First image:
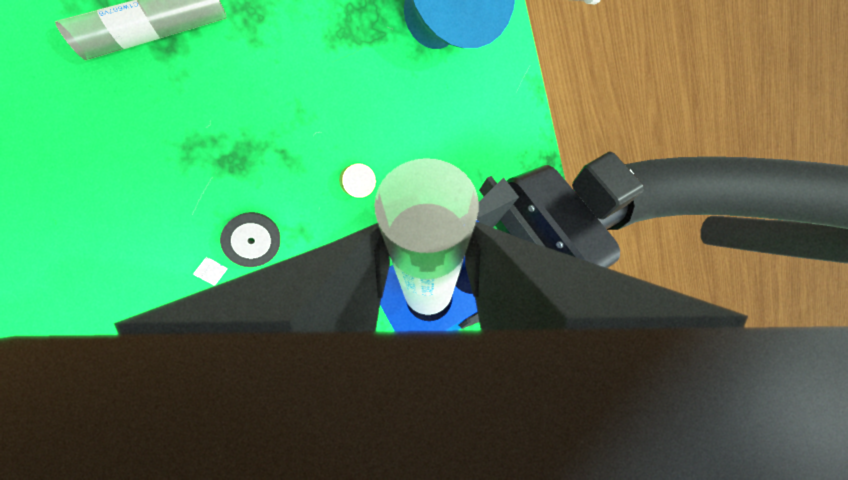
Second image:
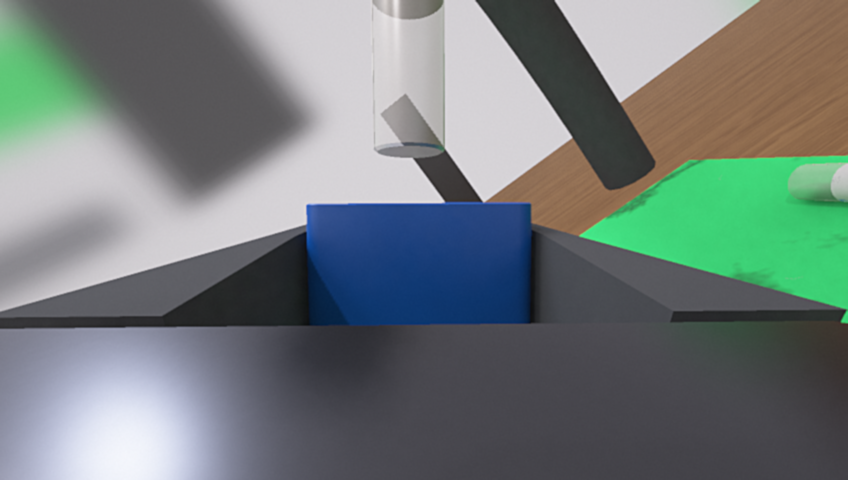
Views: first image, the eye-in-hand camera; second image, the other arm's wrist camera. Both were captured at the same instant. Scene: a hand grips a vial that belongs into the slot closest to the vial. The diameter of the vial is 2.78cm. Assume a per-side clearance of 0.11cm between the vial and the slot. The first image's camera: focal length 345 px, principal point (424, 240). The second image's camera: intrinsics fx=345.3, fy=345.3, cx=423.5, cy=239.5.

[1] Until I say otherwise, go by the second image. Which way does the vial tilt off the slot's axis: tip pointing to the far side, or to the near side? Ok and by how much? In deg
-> 0 deg
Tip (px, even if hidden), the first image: (427, 290)
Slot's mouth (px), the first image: (429, 297)
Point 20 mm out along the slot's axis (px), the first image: (429, 291)
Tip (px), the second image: (409, 152)
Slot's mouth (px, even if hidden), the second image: (409, 208)
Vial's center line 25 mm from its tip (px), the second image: (408, 86)
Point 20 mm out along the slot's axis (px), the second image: (408, 157)
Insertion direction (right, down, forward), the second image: [0.01, 1.00, 0.07]
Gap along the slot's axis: 21.9 mm
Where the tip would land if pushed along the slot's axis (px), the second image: (409, 208)
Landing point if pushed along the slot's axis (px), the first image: (428, 297)
